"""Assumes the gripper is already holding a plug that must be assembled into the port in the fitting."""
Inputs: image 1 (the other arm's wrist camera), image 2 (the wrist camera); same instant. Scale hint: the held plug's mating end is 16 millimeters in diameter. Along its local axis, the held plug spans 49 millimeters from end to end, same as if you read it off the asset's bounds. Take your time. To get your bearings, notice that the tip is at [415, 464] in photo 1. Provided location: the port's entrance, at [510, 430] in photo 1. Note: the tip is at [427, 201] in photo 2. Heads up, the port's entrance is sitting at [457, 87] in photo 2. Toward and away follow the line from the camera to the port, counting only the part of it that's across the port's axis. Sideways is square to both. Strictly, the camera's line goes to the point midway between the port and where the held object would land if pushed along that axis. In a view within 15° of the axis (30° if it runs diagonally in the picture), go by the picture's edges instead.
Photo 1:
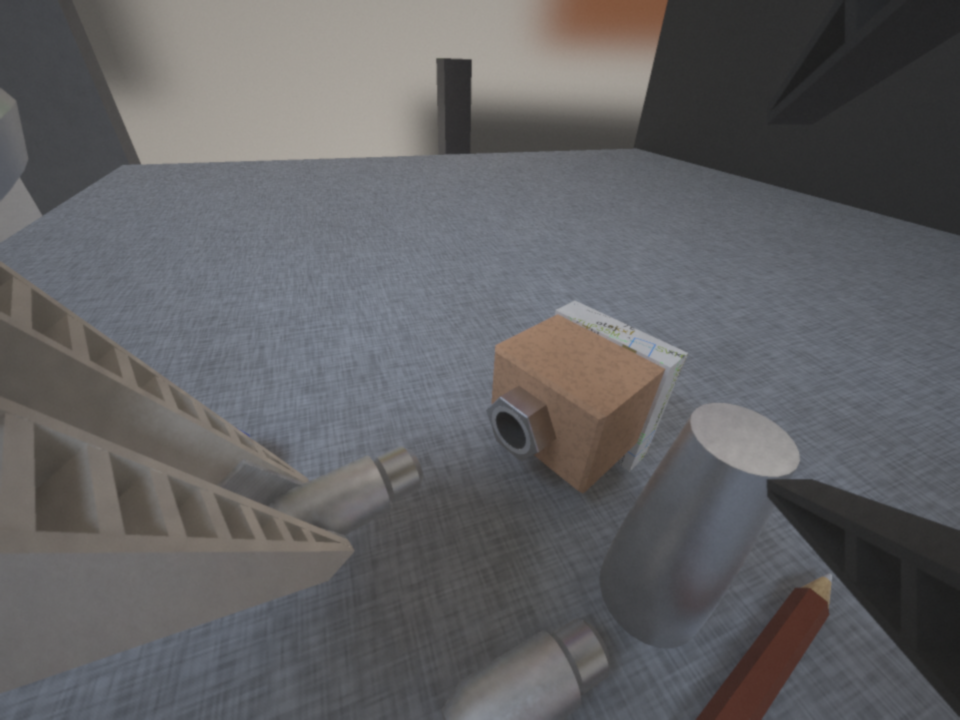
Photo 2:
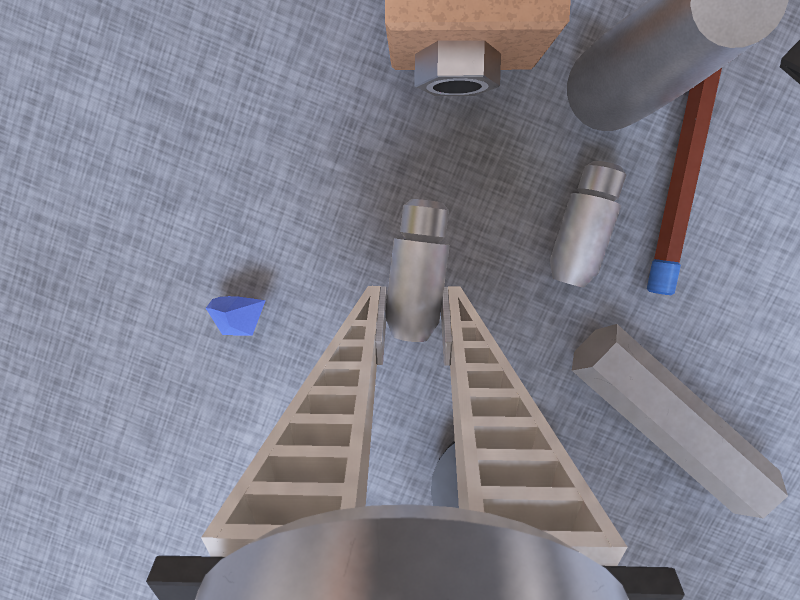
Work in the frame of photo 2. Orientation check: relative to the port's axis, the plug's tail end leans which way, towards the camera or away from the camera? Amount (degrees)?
towards, 1 deg

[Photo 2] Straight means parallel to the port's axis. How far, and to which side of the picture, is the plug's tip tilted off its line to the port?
7° to the right

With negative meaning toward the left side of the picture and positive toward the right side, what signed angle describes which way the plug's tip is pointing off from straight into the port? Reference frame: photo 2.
+7°

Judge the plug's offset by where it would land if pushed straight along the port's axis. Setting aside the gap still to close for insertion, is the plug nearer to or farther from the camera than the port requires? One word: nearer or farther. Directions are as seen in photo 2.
nearer

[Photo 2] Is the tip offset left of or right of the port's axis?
left

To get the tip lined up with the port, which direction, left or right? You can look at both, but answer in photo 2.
right
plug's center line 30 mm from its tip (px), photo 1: [329, 506]
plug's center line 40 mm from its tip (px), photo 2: [412, 314]
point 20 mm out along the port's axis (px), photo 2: [455, 148]
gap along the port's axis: 37.7 mm
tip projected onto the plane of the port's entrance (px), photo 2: [428, 86]
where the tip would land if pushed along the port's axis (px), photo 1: [493, 415]

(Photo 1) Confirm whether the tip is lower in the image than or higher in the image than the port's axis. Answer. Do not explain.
higher

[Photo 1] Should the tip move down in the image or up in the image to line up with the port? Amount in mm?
down, 8.5 mm
